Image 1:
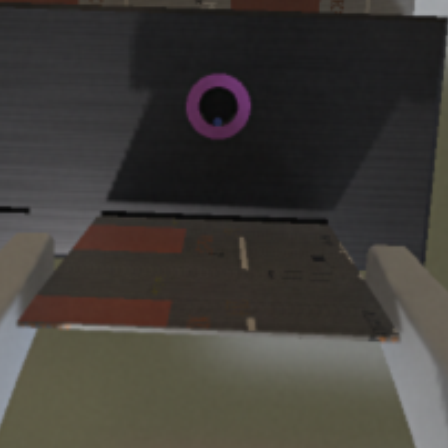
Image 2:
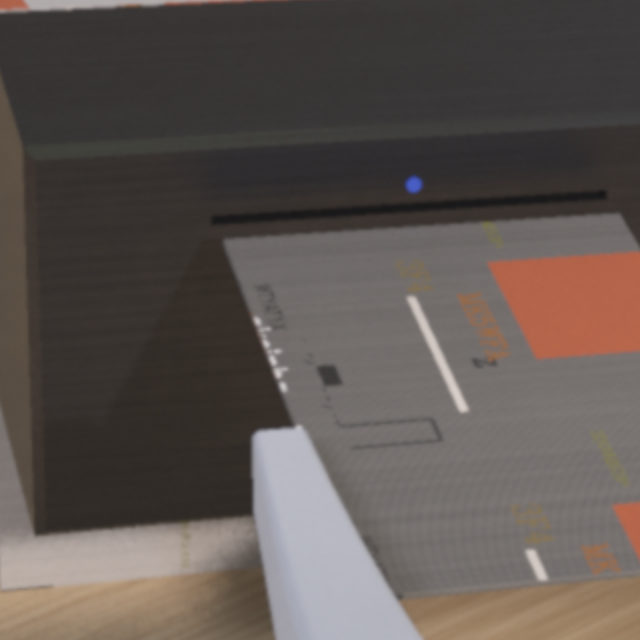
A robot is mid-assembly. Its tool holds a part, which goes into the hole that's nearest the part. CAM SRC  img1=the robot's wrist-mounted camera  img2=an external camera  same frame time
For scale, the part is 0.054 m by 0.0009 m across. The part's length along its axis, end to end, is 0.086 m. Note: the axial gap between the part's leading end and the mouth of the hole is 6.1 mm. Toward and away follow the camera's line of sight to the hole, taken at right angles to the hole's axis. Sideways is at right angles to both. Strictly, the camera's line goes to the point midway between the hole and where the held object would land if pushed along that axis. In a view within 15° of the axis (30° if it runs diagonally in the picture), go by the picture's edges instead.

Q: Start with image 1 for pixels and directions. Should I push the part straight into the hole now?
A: Yes. It's lined up and straight, so push it straight in.
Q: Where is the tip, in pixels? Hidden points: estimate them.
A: [212, 222]
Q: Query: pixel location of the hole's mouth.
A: [213, 217]
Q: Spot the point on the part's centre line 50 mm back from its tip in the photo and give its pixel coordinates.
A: [210, 272]
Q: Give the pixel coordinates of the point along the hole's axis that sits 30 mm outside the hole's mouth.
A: [212, 242]
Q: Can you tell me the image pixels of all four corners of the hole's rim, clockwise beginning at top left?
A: [103, 210], [324, 218], [324, 225], [103, 216]
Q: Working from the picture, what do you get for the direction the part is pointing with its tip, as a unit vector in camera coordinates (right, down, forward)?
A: [0.03, -0.24, 0.97]
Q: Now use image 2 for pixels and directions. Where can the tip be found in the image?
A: [424, 228]
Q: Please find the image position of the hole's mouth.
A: [412, 207]
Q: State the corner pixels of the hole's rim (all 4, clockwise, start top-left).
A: [217, 215], [601, 190], [600, 200], [217, 225]
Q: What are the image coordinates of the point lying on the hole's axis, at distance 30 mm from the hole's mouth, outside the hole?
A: [466, 314]
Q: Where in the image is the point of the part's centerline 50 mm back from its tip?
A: [517, 418]
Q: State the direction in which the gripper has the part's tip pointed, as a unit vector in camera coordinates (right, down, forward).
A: [-0.30, -0.55, 0.78]
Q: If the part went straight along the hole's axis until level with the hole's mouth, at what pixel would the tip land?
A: [413, 207]
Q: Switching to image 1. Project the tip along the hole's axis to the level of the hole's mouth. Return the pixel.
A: [213, 217]
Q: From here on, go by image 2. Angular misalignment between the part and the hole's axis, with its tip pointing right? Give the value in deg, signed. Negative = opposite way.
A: 0
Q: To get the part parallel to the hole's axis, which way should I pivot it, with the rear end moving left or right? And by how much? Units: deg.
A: 0°
